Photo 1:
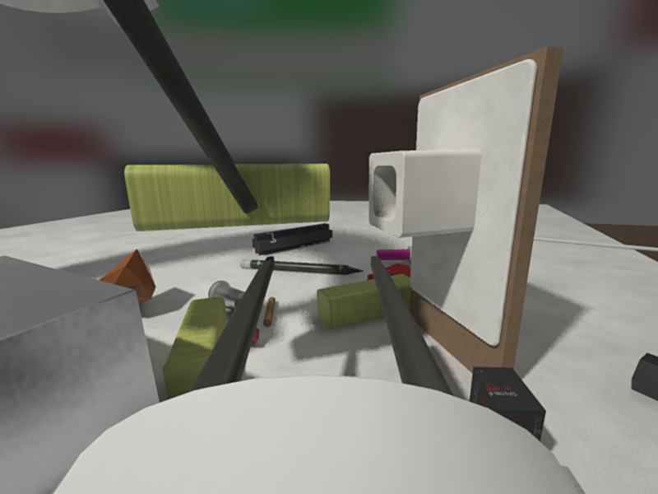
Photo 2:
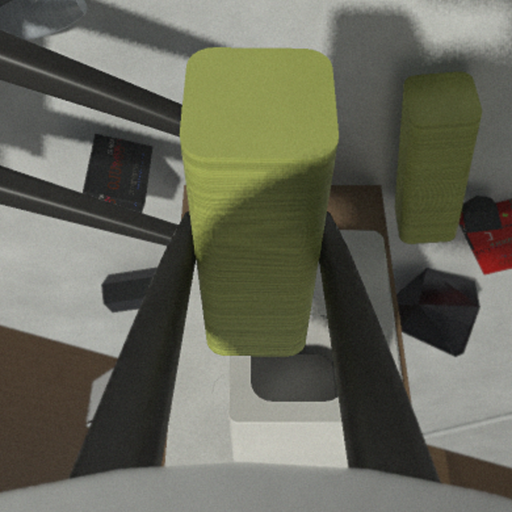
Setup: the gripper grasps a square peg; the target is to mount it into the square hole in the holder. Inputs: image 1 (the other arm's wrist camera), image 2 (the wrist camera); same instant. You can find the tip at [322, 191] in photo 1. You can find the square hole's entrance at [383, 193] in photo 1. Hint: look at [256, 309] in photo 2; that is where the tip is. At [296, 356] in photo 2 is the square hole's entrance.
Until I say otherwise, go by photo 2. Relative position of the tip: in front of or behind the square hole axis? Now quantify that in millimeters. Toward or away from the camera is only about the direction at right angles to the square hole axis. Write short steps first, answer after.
Photo 2: tip at [256, 309], square hole at [296, 356]
Photo 1: tip at [322, 191], square hole at [383, 193]
Let g be the gap along the axis, d the offset away from photo 2's camera, and s the offset to the right in photo 2
s ≈ -11.6 mm
In photo 2 it looks 10.2 mm out along the axis: 0.41 g + 0.91 d + 0.06 s = 10.2
In photo 1 it looks 27.2 mm out along the axis: 0.91 g + 0.07 d + 0.42 s = 27.2
Solving: g = 35.6 mm, d = -4.0 mm
So: in front, 4.0 mm
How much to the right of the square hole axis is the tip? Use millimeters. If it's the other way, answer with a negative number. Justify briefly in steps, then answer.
Tip at [256, 309], square hole at [296, 356]
Gap along the axis ≈ 35.7 mm
Pushed straight in, it lands at [257, 367]
Its miss has a component of 39.1 px to the left
Scale that way ≈ 3.36 px/mm
Offset = 39.1 / 3.36 = 11.6 mm
So: -11.6
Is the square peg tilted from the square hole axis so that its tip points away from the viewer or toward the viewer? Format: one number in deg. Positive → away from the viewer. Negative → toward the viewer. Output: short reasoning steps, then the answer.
Tip at [256, 309]
50 mm back along its center line: [258, 192]
If it were straight, that would be at [254, 187]
The difference has a component of 4.7 px toward the viewer
At about 4.08 px/mm, that's 4.7 / 4.08 = 1.2 mm
Its rear end leans asin(1.2 / 50) = 1° that way, so its tip points away from the viewer
So: +1
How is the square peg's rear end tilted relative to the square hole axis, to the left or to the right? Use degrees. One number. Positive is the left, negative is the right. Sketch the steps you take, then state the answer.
Tip at [256, 309]
50 mm back along its center line: [258, 192]
If it were straight, that would be at [254, 187]
The difference has a component of 3.9 px to the right
At about 5.18 px/mm, that's 3.9 / 5.18 = 0.8 mm
Its rear end leans asin(0.8 / 50) = 1° that way, so its tip points to the left
So: -1
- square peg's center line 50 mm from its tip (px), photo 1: [206, 195]
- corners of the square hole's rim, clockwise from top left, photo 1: [373, 165], [397, 165], [395, 223], [372, 215]
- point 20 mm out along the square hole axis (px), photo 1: [347, 195]
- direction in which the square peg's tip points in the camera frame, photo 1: [0.97, -0.07, 0.23]
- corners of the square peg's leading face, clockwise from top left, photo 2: [210, 267], [303, 267], [306, 356], [205, 355]
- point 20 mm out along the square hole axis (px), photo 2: [299, 325]
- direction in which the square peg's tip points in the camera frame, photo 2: [-0.01, 0.59, 0.81]
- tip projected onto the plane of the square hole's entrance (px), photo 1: [394, 187]
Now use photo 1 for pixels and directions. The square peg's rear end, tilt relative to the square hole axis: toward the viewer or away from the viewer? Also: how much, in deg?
away, 1 degree
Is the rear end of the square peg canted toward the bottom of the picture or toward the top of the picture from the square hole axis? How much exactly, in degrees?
up, 1 degree
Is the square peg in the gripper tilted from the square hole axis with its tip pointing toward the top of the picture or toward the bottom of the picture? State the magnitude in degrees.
down, 1 degree
